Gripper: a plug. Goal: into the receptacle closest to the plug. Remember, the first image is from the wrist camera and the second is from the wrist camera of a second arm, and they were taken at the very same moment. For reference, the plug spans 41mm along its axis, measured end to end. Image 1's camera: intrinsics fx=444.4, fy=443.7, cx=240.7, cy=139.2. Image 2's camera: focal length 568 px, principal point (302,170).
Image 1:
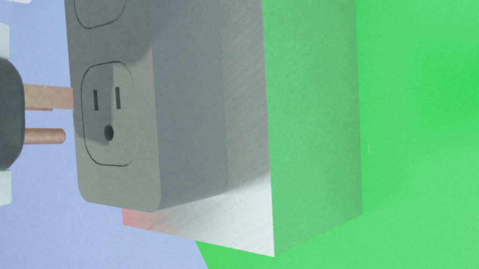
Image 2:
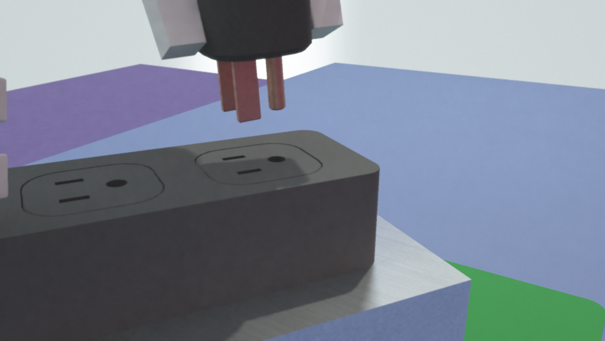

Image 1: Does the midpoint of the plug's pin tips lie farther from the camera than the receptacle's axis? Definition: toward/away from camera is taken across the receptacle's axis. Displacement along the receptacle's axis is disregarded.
Yes
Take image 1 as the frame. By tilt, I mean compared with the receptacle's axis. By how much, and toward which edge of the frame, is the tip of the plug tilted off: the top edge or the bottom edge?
4° toward the bottom edge
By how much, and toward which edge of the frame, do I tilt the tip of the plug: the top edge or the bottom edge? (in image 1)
4° toward the top edge
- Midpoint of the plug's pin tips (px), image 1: (62,116)
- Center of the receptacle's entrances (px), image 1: (107,114)
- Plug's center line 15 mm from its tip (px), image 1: (10,115)
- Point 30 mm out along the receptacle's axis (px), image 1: (12,119)
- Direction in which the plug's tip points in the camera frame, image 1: [0.64, -0.01, 0.77]
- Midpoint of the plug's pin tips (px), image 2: (258,112)
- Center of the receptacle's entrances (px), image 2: (258,161)
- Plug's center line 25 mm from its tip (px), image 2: (250,20)
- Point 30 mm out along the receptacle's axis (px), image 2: (256,57)
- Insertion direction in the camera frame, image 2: [-0.01, 0.94, 0.35]
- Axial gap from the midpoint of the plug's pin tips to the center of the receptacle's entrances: 15.1 mm
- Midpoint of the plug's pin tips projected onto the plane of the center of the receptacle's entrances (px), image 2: (259,162)
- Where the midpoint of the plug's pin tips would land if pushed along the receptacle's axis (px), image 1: (105,114)
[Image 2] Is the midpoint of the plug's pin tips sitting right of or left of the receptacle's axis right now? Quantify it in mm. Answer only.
Right, 0.3 mm
